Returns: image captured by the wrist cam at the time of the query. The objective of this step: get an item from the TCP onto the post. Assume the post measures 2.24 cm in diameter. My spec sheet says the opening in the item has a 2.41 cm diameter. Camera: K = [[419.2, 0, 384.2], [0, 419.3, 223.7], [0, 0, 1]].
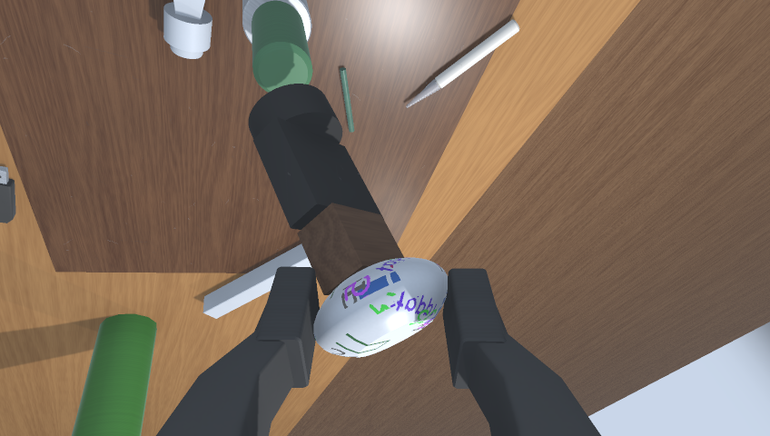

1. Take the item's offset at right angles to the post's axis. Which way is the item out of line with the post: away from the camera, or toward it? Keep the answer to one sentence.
It is out of line away from the camera.
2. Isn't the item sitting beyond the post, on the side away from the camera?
Yes
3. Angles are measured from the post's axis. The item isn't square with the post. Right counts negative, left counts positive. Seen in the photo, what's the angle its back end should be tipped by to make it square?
14.8°
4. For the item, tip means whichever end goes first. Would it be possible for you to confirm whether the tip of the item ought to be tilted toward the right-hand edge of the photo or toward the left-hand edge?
It ought to be tilted toward the right-hand edge.
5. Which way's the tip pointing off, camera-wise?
Toward the camera.
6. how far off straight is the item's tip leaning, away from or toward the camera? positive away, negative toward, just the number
-13.5°
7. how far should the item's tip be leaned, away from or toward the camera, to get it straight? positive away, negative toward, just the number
+13.5°
